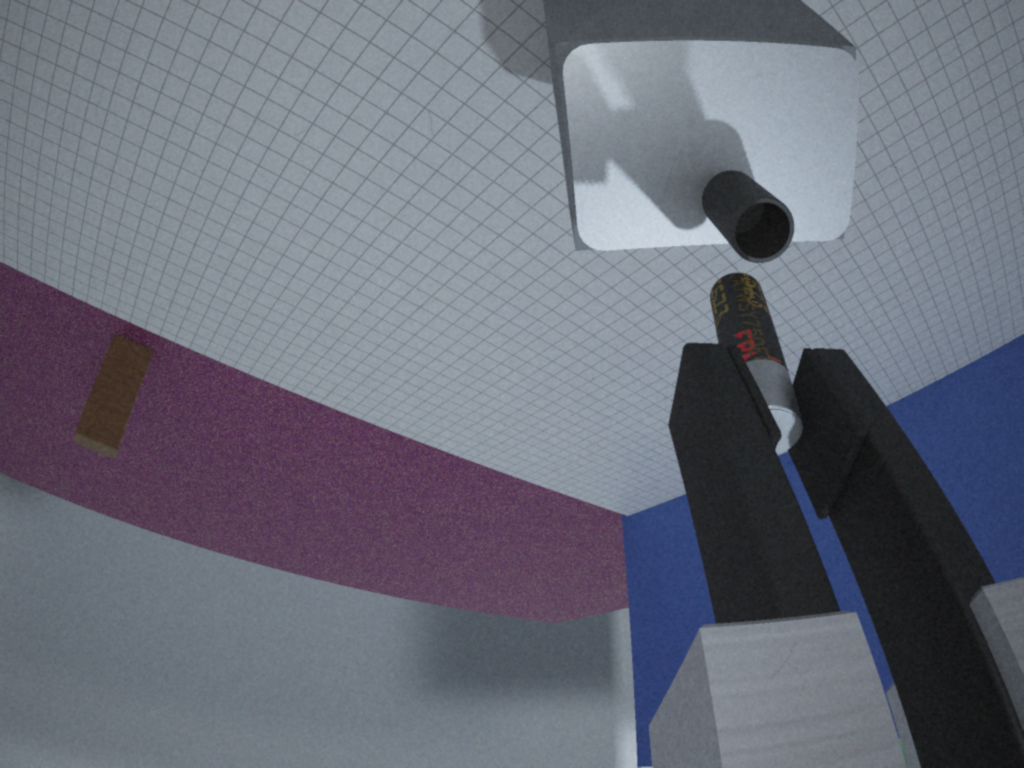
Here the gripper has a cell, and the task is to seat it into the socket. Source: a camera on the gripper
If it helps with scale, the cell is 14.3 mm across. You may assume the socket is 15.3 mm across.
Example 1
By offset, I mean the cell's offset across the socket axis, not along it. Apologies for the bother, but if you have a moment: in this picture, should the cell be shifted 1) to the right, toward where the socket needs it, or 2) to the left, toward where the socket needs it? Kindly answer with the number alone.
1
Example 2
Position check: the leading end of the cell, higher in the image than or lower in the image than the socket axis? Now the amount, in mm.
Lower, 17.9 mm
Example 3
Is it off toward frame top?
No
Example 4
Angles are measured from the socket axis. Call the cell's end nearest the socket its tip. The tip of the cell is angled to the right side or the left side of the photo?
It is angled to the right side.
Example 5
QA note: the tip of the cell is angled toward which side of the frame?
Right
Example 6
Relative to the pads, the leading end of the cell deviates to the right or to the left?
Right
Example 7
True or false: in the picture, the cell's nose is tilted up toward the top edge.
True
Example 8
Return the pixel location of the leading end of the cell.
(736, 295)
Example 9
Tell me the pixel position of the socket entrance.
(763, 231)
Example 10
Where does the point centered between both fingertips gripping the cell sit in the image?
(758, 389)
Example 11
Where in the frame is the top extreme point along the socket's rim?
(768, 202)
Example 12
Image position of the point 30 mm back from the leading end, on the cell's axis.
(754, 368)
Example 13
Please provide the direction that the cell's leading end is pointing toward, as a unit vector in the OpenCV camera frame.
[0.17, -0.66, 0.73]
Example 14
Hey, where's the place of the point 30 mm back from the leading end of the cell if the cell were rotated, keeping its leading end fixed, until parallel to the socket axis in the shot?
(774, 355)
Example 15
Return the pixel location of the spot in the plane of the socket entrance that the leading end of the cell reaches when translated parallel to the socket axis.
(734, 292)
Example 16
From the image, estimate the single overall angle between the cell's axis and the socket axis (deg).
10.2°
